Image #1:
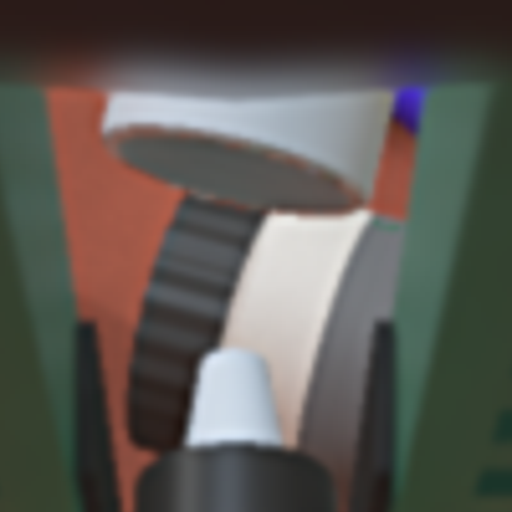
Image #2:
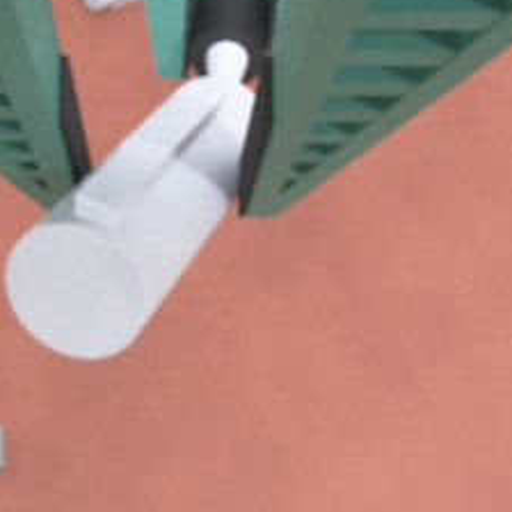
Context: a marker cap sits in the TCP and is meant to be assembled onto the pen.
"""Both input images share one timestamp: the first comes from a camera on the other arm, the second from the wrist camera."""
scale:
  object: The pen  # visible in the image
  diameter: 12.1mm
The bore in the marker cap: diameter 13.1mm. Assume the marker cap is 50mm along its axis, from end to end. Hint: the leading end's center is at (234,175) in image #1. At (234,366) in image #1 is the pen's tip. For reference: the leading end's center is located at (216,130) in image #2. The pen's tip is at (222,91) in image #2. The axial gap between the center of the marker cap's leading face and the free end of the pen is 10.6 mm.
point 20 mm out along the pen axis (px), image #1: (234,52)
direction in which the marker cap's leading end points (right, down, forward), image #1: [-0.22, 0.97, 0.06]
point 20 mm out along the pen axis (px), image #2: (209,188)
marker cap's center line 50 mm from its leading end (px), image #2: (74,292)
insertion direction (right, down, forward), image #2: [0.12, -0.76, 0.64]
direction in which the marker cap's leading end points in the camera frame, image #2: [0.33, -0.45, 0.83]
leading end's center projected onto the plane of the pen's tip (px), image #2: (223,80)
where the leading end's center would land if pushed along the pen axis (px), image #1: (234,347)

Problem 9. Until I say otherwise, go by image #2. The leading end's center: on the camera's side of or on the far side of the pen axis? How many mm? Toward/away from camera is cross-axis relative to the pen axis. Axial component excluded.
camera's side, 2 mm

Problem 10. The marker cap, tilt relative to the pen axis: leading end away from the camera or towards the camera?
away

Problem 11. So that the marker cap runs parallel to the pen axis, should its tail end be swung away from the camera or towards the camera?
away

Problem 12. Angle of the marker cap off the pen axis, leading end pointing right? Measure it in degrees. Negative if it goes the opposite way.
+14

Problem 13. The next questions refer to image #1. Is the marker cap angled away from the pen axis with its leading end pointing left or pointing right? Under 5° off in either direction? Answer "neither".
left
